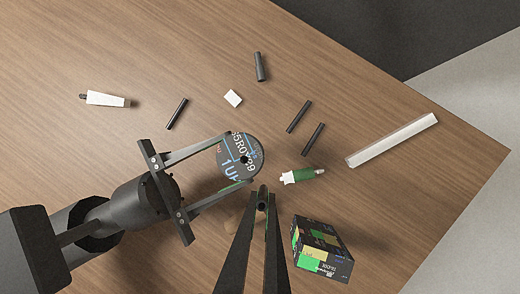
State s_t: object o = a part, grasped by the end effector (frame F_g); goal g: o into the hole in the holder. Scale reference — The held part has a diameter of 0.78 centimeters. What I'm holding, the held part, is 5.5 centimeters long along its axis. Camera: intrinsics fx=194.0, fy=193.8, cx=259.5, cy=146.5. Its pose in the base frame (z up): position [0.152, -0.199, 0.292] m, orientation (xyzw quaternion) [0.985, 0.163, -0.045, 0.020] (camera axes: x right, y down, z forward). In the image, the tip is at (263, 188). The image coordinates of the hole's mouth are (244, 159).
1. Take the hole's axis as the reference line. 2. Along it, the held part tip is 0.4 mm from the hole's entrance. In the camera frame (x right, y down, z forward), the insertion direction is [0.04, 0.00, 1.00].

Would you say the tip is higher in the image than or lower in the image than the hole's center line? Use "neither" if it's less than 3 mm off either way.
lower
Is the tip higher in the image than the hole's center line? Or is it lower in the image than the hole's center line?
lower
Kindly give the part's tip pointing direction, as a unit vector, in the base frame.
[-0.05, -0.04, -1.00]
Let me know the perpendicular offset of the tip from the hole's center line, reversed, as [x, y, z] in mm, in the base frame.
[-26.5, 20.0, 0.5]
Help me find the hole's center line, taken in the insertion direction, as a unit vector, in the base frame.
[-0.05, -0.04, -1.00]
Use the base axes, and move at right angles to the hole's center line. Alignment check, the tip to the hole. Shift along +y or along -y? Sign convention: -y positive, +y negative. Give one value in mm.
-20.0
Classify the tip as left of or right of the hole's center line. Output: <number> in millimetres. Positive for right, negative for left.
18.7
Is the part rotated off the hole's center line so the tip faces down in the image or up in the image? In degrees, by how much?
0°
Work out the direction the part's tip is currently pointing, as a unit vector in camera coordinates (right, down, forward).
[0.04, 0.00, 1.00]
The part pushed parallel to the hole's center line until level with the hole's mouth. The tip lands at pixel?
(263, 188)
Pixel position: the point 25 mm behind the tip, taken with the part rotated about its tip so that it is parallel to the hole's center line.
(262, 194)
